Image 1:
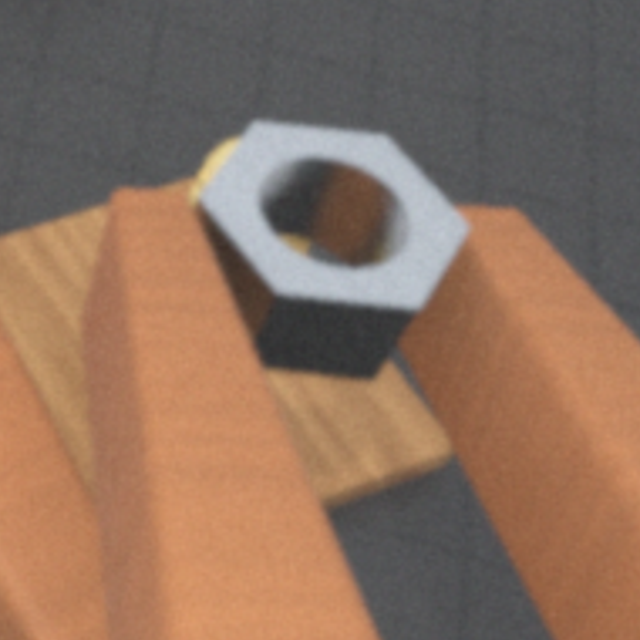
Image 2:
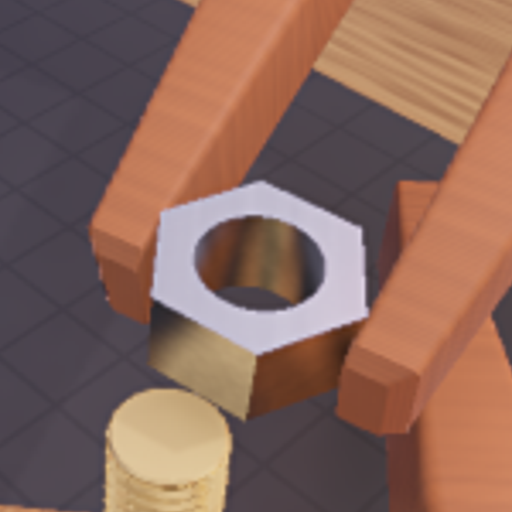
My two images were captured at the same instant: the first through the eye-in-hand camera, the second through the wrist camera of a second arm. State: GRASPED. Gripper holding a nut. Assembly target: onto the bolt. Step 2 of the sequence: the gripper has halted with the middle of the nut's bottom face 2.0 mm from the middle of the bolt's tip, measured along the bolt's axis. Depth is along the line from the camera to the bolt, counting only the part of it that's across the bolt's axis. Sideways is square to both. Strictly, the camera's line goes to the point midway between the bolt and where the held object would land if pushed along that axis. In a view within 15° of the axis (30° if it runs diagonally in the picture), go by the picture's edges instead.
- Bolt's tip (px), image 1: (271, 182)
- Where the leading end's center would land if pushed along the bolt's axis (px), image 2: (246, 345)
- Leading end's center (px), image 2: (248, 332)
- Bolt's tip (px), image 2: (168, 433)
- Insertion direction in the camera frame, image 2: [0.01, 0.73, 0.69]
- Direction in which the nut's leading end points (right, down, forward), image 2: [0.00, 0.68, 0.73]
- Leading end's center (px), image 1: (292, 289)
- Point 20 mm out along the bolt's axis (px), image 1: (360, 29)
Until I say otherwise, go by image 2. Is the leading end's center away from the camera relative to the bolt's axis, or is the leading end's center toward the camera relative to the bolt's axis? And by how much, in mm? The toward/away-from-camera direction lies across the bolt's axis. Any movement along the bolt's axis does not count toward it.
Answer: 12 mm away
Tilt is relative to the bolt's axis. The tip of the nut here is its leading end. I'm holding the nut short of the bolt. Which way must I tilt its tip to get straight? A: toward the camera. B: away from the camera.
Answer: A
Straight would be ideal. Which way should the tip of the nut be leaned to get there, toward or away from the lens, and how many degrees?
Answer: Toward the lens, 3°
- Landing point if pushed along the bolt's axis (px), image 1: (284, 302)
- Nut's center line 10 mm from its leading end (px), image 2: (259, 263)
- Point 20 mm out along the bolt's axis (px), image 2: (177, 280)
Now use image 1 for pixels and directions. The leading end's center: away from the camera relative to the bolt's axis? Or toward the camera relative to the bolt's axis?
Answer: Toward
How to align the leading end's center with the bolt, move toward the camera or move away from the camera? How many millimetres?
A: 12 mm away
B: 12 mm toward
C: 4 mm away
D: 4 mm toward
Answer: A
